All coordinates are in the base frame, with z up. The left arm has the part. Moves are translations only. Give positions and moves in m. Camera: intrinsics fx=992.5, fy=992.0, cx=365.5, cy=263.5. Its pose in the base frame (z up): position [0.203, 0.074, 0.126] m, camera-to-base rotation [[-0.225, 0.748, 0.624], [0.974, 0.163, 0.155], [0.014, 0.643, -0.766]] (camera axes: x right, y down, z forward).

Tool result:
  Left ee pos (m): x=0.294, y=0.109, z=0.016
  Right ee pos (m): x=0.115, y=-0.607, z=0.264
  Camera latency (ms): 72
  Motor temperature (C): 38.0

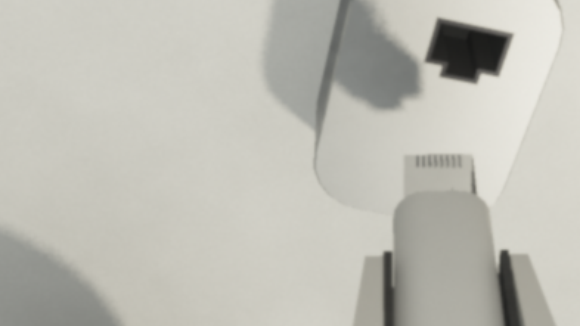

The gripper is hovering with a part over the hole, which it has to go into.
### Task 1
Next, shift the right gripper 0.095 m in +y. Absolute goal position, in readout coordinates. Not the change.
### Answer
x=0.115, y=-0.512, z=0.264
